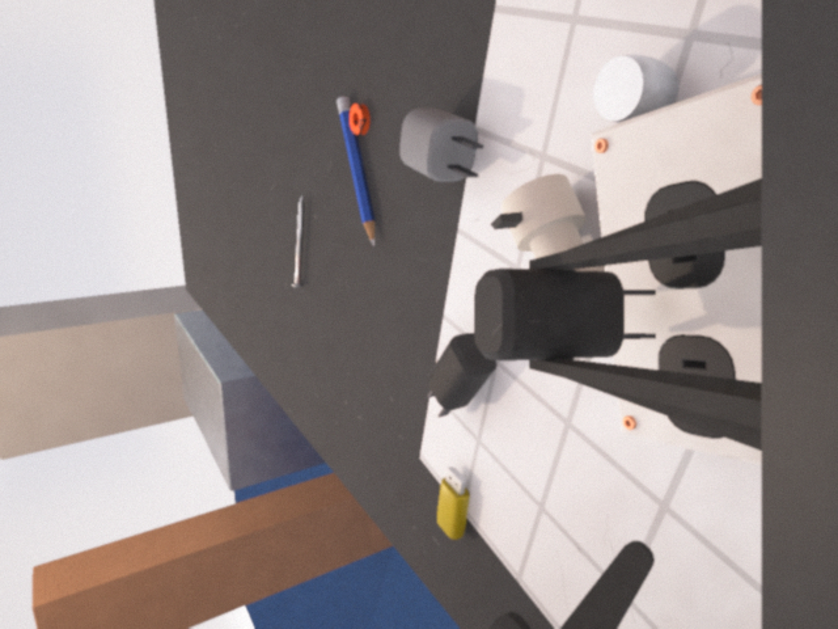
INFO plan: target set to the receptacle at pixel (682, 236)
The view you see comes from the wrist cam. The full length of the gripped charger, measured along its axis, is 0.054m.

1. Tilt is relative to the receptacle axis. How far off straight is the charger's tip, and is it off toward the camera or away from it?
9°, toward the camera
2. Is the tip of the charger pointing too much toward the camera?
Yes
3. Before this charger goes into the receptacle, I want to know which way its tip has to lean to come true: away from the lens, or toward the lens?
Away from the lens
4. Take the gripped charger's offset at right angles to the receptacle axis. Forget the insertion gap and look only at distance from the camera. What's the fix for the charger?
Move it toward the camera.
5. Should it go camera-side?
Yes.
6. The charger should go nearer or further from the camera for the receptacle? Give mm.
Nearer, 13 mm.
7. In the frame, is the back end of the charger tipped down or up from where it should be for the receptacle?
up
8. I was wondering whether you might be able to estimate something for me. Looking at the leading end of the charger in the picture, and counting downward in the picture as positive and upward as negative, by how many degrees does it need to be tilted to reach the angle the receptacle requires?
-9°
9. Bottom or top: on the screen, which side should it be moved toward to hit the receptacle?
top
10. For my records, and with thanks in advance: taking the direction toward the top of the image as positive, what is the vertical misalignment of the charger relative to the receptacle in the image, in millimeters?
-20 mm
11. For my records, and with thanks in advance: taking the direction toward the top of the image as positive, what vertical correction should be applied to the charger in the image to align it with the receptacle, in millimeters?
+20 mm
